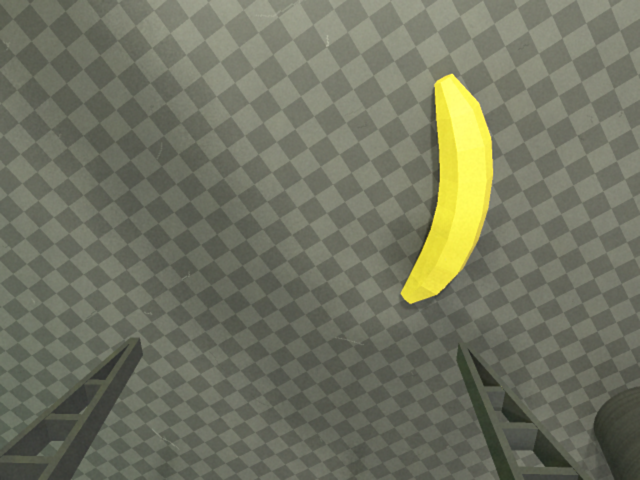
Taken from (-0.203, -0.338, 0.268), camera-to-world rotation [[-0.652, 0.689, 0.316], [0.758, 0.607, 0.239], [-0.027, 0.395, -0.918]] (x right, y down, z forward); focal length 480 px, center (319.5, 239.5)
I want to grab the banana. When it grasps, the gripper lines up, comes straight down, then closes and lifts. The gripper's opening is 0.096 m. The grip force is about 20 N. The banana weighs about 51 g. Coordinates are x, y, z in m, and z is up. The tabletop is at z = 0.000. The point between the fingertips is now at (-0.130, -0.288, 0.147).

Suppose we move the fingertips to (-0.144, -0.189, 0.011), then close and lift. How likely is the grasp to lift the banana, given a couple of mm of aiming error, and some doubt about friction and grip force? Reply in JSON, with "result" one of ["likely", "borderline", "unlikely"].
{"result": "borderline"}
